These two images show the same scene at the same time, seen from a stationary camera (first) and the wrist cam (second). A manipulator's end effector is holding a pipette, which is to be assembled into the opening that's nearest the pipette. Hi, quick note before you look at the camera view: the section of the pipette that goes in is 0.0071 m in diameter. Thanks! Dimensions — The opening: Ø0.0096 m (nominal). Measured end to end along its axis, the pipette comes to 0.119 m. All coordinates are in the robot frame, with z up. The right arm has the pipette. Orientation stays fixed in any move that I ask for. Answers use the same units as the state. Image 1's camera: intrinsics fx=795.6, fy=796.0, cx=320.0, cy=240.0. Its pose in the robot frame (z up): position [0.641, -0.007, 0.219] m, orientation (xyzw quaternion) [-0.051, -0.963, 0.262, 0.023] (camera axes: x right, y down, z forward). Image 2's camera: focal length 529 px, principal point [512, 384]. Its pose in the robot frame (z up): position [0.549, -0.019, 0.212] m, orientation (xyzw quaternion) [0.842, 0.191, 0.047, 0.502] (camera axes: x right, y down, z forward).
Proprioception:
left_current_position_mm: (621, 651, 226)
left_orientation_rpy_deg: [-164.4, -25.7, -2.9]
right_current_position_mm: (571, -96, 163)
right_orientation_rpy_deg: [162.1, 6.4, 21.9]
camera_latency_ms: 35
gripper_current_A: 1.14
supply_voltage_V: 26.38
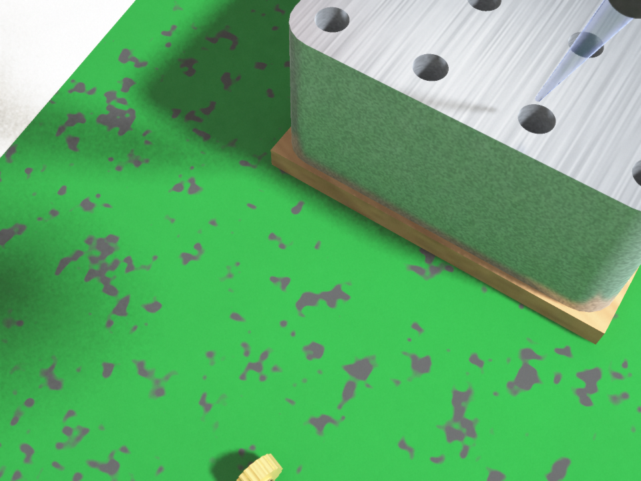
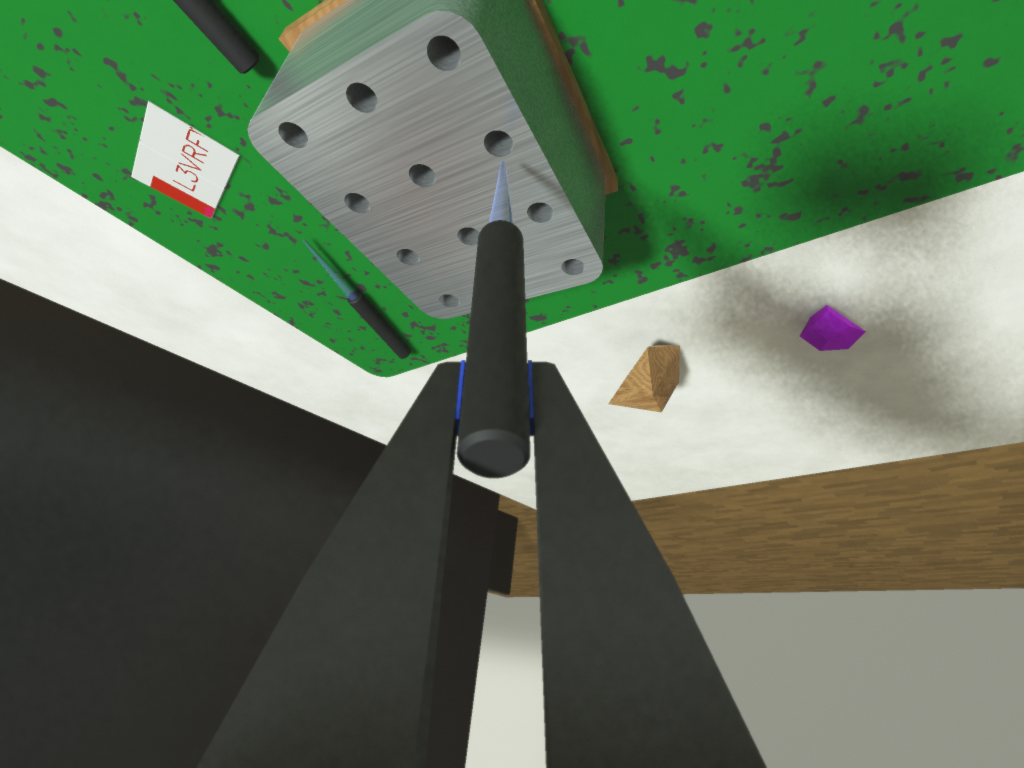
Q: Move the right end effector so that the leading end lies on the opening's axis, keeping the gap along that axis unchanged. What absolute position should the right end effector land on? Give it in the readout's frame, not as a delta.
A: (569, -97, 163)
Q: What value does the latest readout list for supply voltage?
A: 26.38 V
